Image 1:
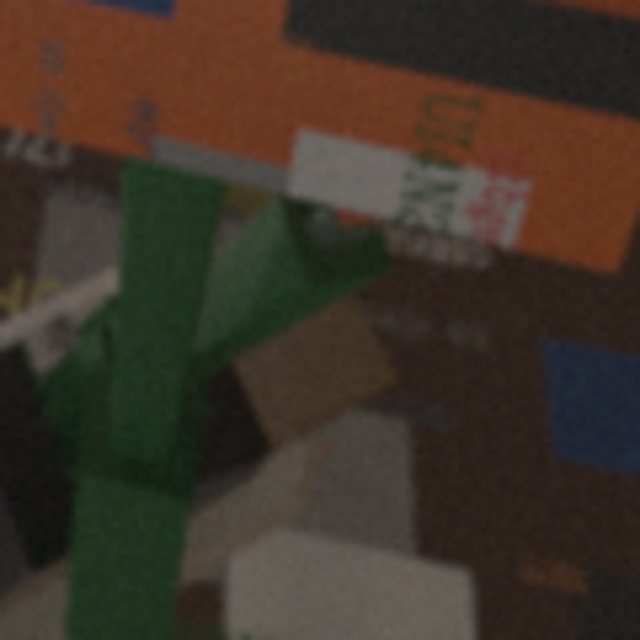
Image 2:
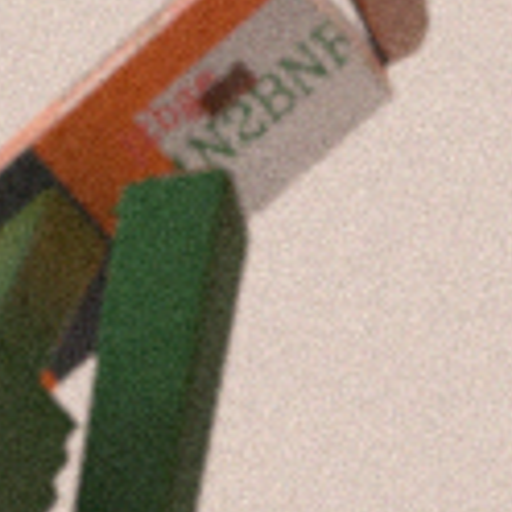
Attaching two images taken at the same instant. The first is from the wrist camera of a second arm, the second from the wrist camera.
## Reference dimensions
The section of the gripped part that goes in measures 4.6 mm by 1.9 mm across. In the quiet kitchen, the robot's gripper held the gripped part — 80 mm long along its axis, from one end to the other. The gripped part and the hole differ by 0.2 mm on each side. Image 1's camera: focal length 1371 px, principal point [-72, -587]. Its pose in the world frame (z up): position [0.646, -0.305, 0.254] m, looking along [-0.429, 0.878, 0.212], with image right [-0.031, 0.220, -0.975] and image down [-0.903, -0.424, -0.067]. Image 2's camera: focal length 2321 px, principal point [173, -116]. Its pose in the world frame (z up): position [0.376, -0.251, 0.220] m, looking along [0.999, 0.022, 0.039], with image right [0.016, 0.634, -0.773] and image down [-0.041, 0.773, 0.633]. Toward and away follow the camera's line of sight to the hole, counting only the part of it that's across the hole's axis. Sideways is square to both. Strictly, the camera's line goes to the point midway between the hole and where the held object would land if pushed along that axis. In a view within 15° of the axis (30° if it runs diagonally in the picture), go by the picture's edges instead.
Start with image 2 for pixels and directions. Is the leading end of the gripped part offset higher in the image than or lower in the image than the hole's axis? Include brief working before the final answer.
Leading end at [192, 179], hole at [226, 91]
Gap along the axis ≈ 11.9 mm
Pushed straight in, it lands at [198, 149]
Its miss has a component of 59.1 px down in the image
Scale that way ≈ 12.77 px/mm
Offset = 59.1 / 12.77 = 4.6 mm
=> lower
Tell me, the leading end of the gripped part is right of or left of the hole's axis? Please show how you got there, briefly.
Leading end at [192, 179], hole at [226, 91]
Gap along the axis ≈ 11.9 mm
Pushed straight in, it lands at [198, 149]
Its miss has a component of 28.1 px left
Scale that way ≈ 12.88 px/mm
Offset = 28.1 / 12.88 = 2.2 mm
=> left
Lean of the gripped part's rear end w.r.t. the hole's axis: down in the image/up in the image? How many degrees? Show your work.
Leading end at [192, 179]
30 mm back along its center line: [147, 439]
If it were straight, that would be at [173, 276]
The difference has a component of 172.0 px down in the image
At about 16.32 px/mm, that's 172.0 / 16.32 = 10.5 mm
Its rear end leans asin(10.5 / 30) = 20° that way, so its leading end points up in the image
=> 20° down
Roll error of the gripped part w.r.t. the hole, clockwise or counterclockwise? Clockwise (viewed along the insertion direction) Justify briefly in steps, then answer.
Across its leading end, its midline runs from [162, 184] to [222, 174]
Matched to the hole, that would run from [169, 196] to [215, 162]
So it's rolled about 28° clockwise
=> clockwise
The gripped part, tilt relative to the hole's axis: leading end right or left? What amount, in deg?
3° right
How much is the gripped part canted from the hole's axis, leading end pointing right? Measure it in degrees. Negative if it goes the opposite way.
3
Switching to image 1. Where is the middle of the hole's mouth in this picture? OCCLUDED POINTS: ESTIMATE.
[454, 145]
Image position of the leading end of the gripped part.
[361, 210]
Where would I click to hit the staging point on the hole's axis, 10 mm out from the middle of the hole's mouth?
[430, 234]
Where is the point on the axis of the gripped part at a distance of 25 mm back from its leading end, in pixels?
[243, 300]
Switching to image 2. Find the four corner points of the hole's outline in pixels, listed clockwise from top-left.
[192, 101], [240, 59], [260, 80], [211, 122]
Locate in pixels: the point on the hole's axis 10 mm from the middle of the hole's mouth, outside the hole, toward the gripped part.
[223, 112]
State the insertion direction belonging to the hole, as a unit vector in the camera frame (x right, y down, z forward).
[0.05, -0.07, 1.00]
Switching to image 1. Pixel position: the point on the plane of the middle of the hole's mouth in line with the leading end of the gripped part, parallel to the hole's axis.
[385, 106]
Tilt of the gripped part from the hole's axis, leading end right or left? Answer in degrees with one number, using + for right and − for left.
19
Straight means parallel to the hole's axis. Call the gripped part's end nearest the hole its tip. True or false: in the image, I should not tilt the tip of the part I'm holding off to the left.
False
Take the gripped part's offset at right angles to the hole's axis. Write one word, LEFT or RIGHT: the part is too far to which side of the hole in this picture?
LEFT
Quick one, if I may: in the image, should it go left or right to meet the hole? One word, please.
right
